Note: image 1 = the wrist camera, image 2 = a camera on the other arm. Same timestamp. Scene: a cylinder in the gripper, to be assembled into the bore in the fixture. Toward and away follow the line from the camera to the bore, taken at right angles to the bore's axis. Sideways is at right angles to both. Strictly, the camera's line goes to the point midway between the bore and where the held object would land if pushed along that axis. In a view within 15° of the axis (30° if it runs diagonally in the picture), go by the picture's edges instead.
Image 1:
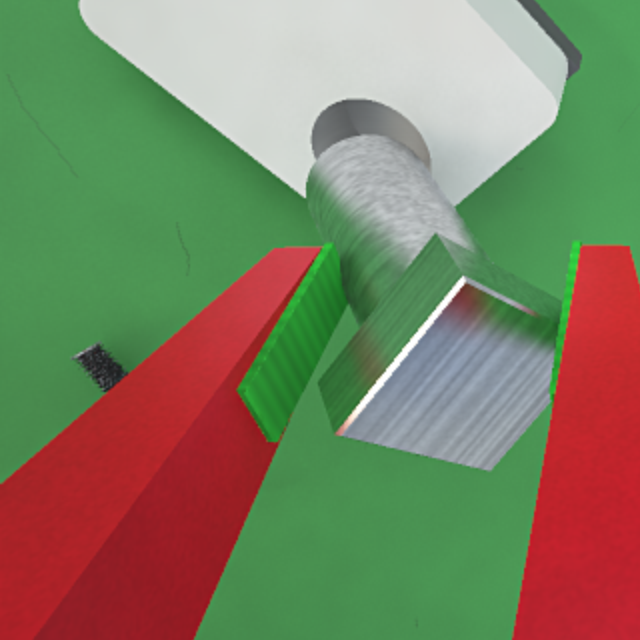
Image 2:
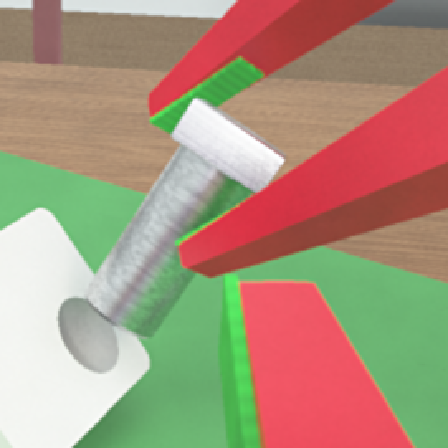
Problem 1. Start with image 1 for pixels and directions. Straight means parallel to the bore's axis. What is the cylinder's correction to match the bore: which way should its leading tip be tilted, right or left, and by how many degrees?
Right, 24 degrees
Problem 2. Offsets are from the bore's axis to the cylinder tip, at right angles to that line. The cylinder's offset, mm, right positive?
2.7 mm
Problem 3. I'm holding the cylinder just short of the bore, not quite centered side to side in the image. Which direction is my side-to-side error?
Rightward.
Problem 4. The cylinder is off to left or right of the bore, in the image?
Right
